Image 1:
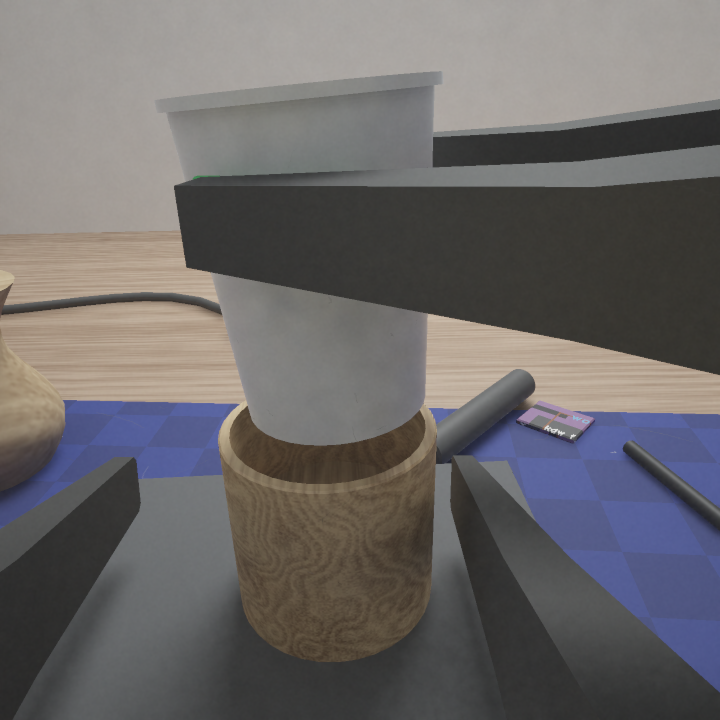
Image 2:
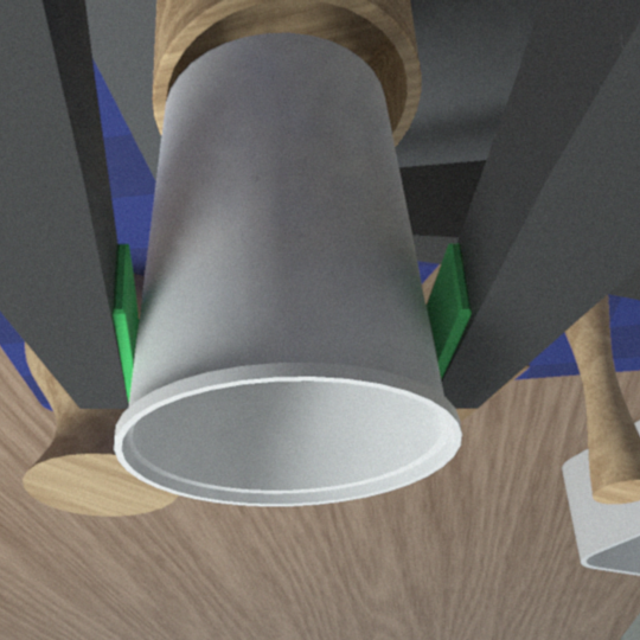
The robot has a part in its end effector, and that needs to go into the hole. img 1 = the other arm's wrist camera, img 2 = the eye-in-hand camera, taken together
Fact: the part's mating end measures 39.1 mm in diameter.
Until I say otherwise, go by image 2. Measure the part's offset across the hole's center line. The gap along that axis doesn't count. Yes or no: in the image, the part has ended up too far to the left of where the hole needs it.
Yes

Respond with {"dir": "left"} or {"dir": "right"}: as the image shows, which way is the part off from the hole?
{"dir": "left"}

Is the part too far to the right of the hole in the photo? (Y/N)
N

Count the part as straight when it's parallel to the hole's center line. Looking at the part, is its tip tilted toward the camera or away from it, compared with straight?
toward

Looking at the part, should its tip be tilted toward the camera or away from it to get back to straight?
away

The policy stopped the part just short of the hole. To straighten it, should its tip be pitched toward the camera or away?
Its tip should be pitched away from the camera.

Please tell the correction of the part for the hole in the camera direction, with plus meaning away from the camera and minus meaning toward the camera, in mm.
+2.0 mm

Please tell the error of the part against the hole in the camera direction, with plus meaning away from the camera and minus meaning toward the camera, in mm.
-2.0 mm

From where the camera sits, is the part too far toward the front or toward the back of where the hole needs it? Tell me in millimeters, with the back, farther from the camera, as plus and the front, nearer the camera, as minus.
-2.0 mm
